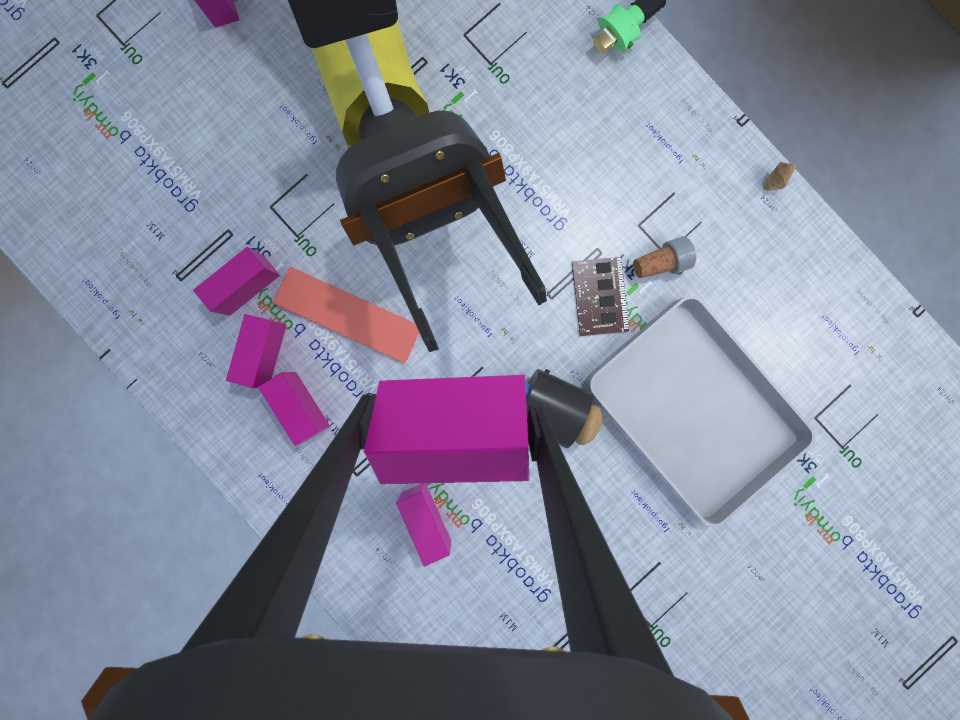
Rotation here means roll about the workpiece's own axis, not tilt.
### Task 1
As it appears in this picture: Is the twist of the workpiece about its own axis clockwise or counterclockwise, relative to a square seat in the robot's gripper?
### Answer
Counterclockwise
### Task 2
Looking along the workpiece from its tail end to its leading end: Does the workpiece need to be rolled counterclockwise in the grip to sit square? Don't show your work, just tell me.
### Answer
No
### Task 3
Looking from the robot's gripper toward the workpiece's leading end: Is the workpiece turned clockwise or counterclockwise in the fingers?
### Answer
Counterclockwise
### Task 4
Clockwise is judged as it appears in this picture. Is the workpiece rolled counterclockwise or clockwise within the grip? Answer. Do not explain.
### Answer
Counterclockwise
